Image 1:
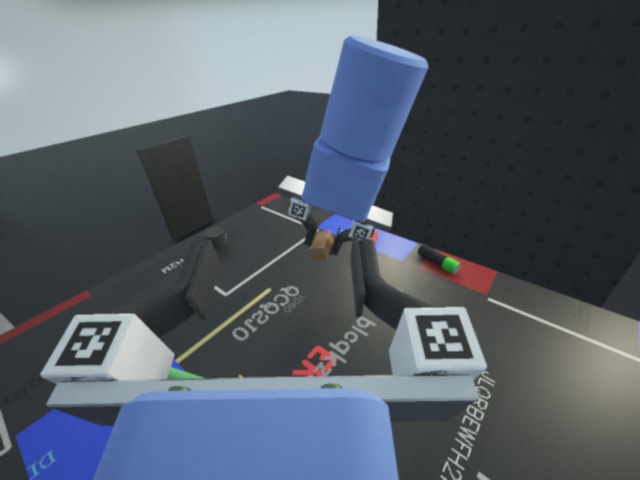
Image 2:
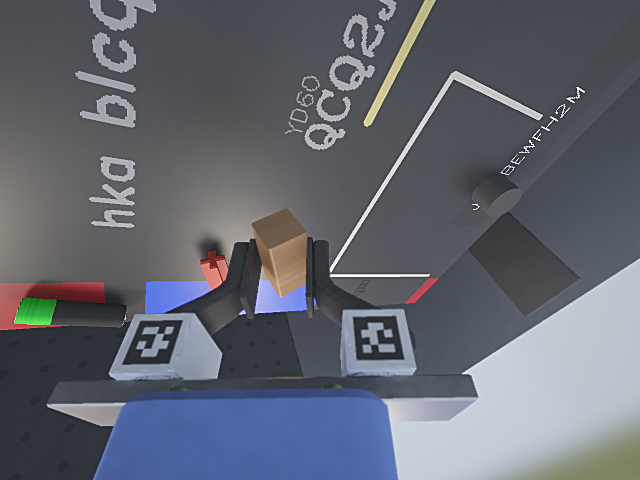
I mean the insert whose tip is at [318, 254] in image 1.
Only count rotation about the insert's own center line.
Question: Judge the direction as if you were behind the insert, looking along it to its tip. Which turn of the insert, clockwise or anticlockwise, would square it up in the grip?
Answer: Anticlockwise
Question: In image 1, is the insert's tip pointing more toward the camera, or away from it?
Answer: Toward
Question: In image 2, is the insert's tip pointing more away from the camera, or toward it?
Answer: Toward
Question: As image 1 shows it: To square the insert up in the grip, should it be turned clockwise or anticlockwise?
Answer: Clockwise
